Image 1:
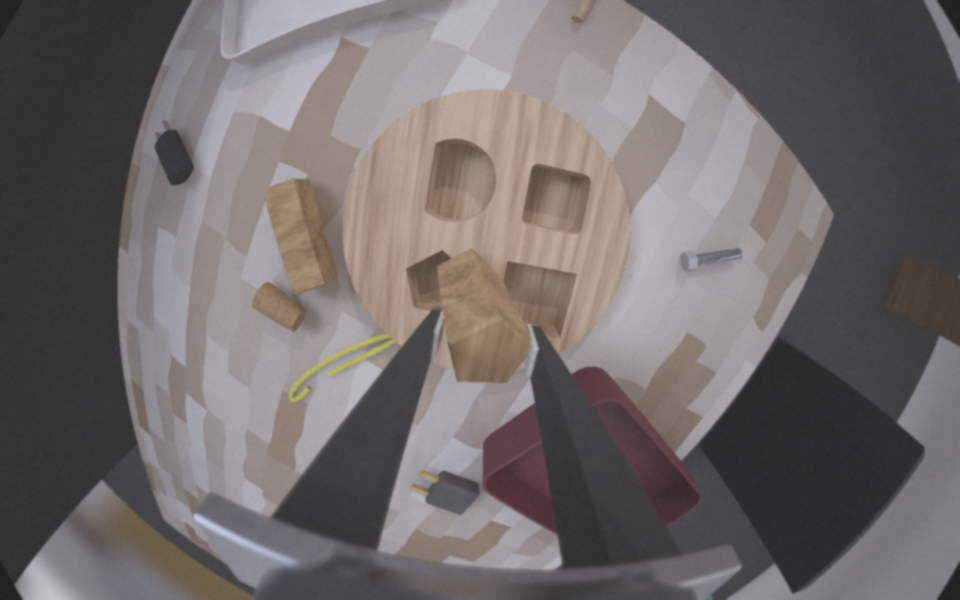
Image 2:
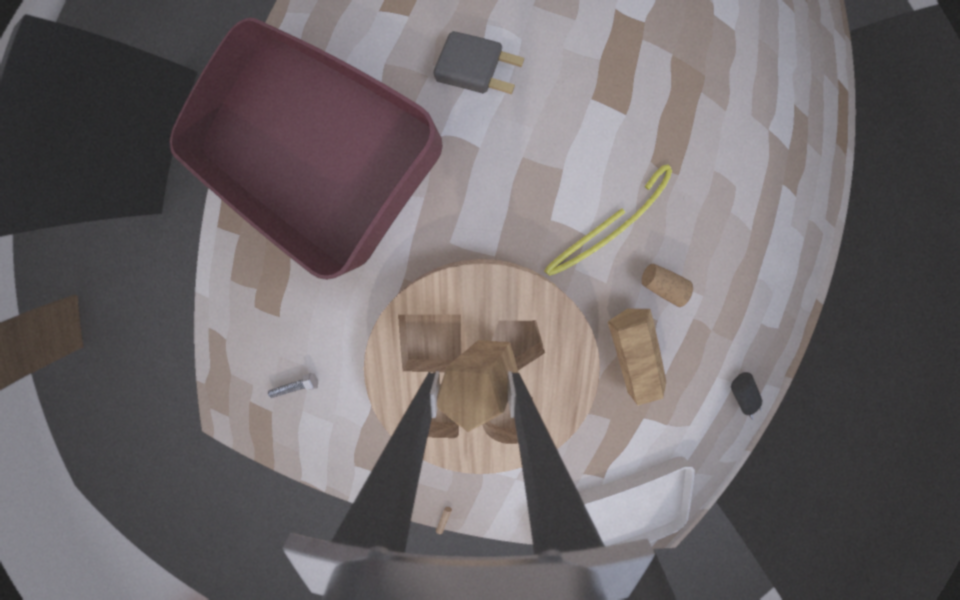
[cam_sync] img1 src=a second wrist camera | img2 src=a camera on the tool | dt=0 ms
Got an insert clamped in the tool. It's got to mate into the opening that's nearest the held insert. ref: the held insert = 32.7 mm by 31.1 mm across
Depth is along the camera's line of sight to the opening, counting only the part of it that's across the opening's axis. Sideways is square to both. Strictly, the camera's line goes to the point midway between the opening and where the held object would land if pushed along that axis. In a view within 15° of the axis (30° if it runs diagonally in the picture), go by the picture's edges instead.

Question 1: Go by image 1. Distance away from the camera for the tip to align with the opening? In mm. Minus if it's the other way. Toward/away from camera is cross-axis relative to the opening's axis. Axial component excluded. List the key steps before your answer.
Image 1: tip at (466, 277), opening at (437, 284)
Image 2: tip at (493, 362), opening at (516, 344)
Let g be the gap along the axis, d the offset away from image 1's camera, and s the offset to the right in image 1
s ≈ 13.1 mm
In image 1 it looks -10.3 mm out along the axis: 0.3 g + 0.95 d - 0.11 s = -10.3
In image 2 it looks 6.8 mm out along the axis: 0.38 g - 0.82 d - 0.43 s = 6.8
Solving: g = 7.5 mm, d = -11.7 mm
=> 11.7

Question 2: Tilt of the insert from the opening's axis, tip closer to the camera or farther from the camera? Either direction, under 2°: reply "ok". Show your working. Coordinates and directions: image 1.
Tip at (466, 277)
50 mm back along its center line: (482, 331)
If it were straight, that would be at (458, 309)
The difference has a component of 14.0 px farther from the camera
At about 2.36 px/mm, that's 14.0 / 2.36 = 5.9 mm
Its rear end leans asin(5.9 / 50) = 7° that way, so its tip points closer to the camera
=> closer

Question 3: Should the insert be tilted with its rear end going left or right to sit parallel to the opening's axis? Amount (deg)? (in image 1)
14° left

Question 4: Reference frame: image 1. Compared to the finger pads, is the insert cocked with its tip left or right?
left

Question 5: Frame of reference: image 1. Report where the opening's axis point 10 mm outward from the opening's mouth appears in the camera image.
(434, 289)

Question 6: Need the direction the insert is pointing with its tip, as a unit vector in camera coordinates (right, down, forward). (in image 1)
[-0.16, -0.49, 0.86]

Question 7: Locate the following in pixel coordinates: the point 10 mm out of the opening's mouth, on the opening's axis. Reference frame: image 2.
(518, 350)

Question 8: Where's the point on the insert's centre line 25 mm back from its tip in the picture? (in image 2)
(485, 373)

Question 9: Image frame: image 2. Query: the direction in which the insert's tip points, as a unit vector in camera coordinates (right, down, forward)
[0.21, -0.07, 0.97]

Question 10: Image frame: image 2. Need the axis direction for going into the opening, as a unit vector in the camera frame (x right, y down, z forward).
[0.00, -0.24, 0.97]

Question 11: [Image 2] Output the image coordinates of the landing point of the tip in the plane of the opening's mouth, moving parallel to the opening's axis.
(493, 357)

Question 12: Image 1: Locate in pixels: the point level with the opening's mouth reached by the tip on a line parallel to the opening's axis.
(467, 273)

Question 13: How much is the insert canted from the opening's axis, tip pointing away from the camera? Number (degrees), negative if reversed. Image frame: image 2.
12

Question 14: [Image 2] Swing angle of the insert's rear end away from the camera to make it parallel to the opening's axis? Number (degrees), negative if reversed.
12

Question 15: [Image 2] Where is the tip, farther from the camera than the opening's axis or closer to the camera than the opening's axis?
farther

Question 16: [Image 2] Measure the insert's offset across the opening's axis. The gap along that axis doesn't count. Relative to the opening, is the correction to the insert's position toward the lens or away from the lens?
Toward the lens
